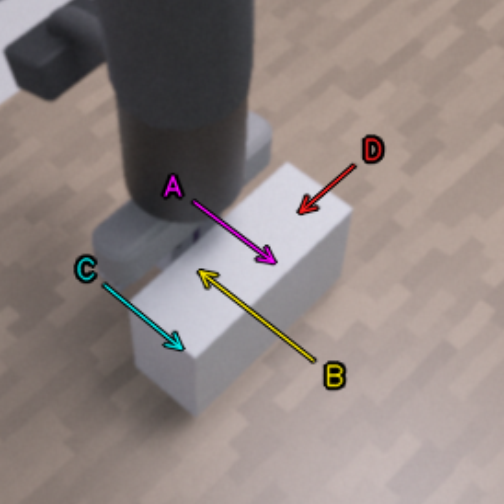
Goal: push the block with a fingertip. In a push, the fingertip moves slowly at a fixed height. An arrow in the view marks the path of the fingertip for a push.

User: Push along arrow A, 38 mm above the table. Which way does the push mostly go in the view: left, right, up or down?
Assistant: right

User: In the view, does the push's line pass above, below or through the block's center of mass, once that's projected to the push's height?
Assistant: Above it

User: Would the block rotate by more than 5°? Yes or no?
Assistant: Yes
